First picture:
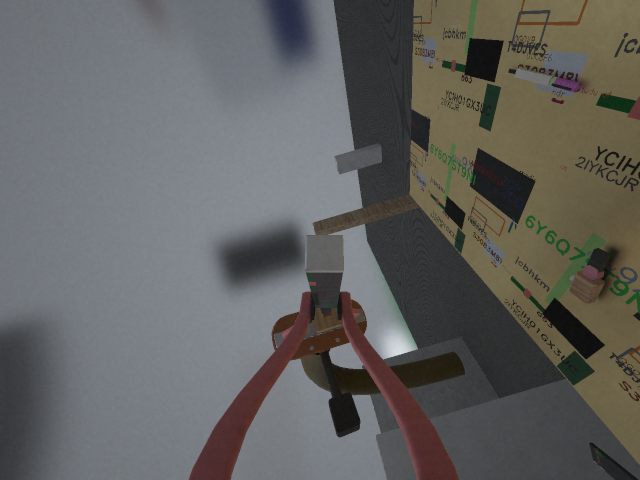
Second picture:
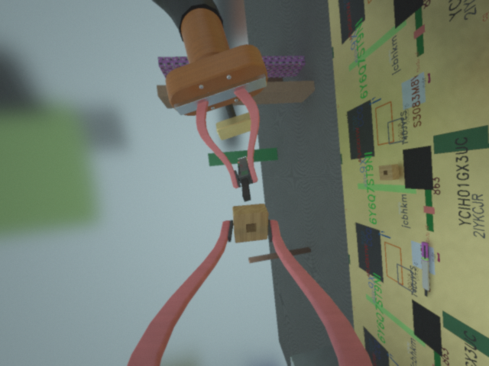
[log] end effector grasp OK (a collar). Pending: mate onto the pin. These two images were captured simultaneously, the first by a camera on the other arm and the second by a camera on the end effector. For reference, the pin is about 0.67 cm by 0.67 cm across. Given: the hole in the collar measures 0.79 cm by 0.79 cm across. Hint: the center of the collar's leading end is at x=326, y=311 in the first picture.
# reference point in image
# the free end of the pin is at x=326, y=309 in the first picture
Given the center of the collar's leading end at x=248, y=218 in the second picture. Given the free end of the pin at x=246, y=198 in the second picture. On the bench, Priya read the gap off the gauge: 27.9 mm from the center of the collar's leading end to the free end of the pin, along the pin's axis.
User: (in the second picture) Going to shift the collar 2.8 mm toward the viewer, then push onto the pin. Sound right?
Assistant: No. Swing the collar's back end 5.1° to the left, pivoting on its leading end. Roll it 16.5° anticlockwise, as seen from its back end. Then make that move, and slide it straight on.
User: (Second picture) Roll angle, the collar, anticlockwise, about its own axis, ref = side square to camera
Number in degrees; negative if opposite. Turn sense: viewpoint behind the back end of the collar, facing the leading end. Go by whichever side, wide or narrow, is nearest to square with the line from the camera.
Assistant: -11.2
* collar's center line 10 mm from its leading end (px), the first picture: x=327, y=313
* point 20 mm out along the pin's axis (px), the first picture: x=326, y=313
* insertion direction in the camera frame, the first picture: [0.00, -0.43, -0.90]
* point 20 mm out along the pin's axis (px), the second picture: x=247, y=209
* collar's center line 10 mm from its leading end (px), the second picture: x=250, y=225
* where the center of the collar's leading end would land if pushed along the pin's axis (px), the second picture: x=247, y=200
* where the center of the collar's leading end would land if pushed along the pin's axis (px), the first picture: x=325, y=305
